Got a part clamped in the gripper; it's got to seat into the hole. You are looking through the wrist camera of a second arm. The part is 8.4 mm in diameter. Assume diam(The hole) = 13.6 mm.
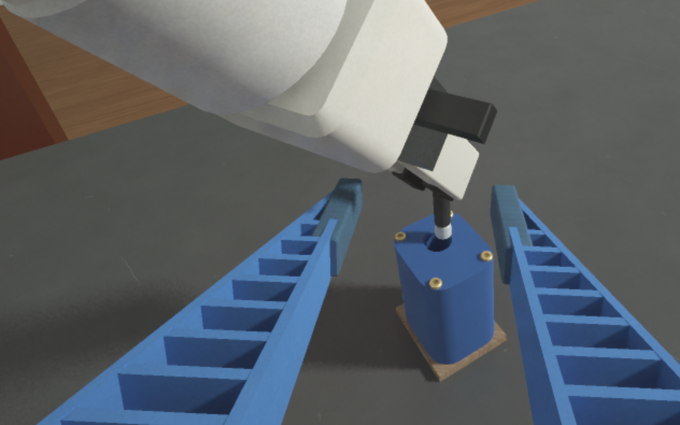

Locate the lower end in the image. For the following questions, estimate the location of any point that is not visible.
(443,234)
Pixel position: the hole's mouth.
(437,240)
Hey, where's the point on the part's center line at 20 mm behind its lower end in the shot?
(441,205)
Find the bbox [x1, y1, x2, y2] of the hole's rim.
[423, 230, 450, 250]
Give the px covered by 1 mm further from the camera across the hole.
1.4
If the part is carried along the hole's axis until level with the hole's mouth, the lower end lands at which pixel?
(443,237)
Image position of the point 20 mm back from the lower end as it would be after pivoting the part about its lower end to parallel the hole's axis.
(440,205)
